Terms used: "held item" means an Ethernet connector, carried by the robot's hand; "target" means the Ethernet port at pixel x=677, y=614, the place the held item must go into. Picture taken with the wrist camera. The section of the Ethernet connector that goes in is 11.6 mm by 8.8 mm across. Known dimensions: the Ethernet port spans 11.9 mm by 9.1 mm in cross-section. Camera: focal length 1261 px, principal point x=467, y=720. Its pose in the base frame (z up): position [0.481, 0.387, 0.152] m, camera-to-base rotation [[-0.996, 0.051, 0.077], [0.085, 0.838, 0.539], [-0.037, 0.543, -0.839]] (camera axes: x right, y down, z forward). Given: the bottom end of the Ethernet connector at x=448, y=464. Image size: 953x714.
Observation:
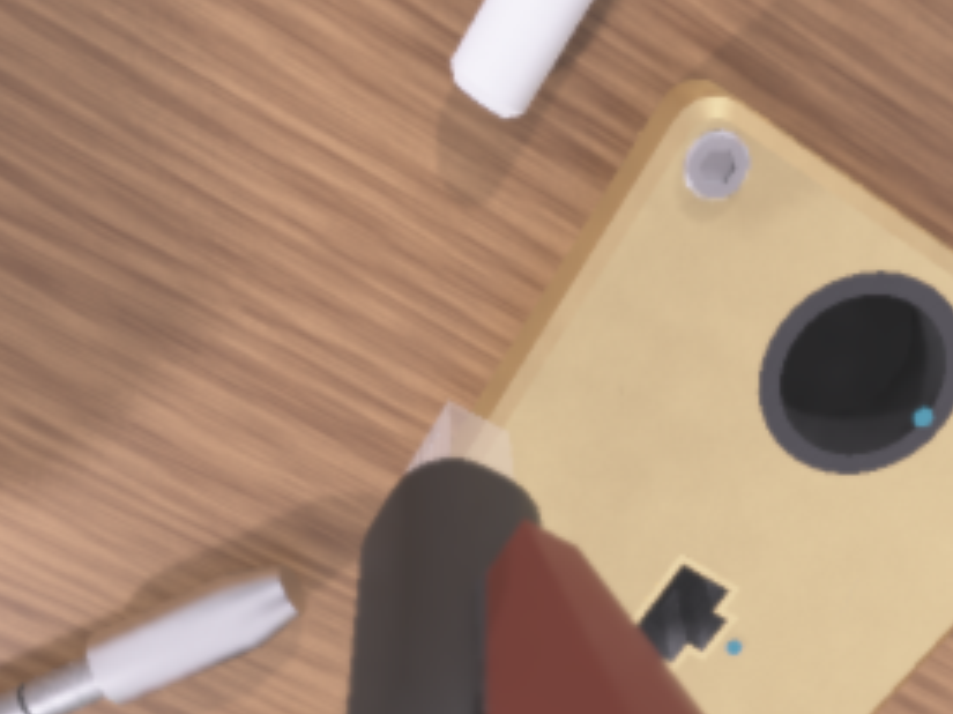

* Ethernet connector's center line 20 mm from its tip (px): x=451, y=571
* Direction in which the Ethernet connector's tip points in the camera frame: [-0.02, -0.61, 0.79]
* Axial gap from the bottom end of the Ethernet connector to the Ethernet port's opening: 19.6 mm
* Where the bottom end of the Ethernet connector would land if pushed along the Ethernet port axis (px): x=457, y=397
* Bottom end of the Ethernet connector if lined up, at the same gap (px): x=695, y=700
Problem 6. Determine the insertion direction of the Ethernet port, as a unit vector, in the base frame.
[0.00, 0.00, -1.00]
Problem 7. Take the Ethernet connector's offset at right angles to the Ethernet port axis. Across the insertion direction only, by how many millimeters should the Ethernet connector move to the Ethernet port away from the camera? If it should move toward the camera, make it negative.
+29.4 mm
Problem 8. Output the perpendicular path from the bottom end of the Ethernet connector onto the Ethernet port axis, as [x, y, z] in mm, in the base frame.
[-24.1, 28.6, 0.0]
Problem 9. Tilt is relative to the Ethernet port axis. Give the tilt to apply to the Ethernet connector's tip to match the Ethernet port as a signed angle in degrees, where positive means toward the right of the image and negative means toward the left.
+2.8°
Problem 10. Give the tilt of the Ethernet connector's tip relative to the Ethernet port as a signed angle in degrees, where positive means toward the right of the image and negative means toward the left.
-2.8°
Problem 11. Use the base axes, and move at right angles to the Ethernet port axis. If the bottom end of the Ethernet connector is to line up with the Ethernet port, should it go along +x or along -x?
-x
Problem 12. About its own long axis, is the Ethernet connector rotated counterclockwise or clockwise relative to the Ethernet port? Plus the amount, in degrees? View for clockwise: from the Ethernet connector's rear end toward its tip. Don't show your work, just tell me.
0.0°
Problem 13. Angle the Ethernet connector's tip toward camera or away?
away
